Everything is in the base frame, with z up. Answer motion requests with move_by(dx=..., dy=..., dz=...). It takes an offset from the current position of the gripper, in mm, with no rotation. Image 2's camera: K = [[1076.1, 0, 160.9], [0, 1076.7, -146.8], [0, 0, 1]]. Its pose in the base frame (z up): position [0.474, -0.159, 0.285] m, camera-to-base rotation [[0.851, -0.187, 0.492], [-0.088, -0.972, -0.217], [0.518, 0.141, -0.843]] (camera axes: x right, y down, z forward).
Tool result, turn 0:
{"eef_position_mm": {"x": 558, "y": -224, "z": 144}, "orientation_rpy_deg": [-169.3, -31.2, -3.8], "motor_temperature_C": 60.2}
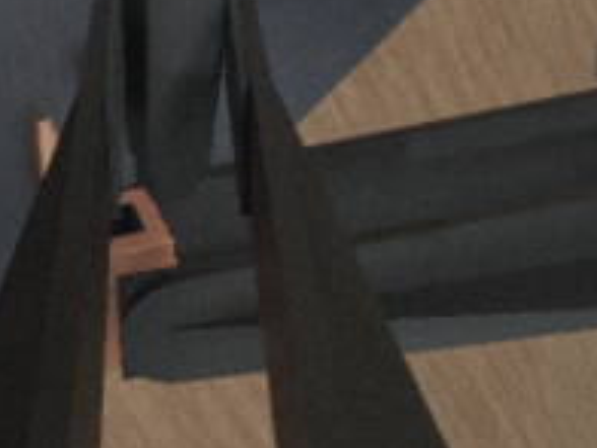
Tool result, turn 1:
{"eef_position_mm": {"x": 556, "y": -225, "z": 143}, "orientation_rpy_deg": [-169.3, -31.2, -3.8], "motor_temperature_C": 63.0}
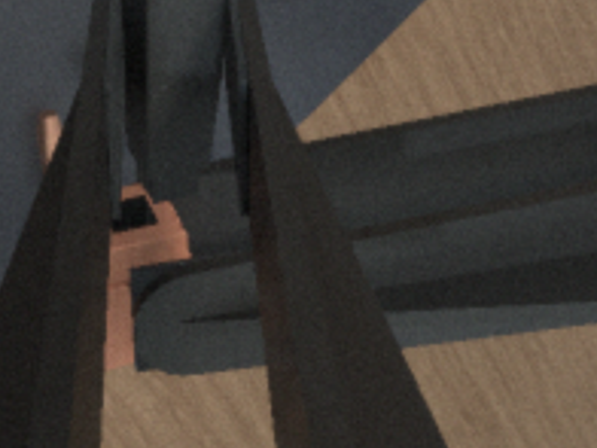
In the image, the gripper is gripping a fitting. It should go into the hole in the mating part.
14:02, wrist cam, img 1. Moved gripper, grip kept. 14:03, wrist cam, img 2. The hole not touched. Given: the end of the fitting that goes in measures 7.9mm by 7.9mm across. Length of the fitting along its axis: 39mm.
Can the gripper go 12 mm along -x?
move_by(dx=-12, dy=0, dz=0)
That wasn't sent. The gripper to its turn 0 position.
move_by(dx=2, dy=1, dz=1)
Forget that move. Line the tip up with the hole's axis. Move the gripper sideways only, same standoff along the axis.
move_by(dx=-3, dy=1, dz=-7)
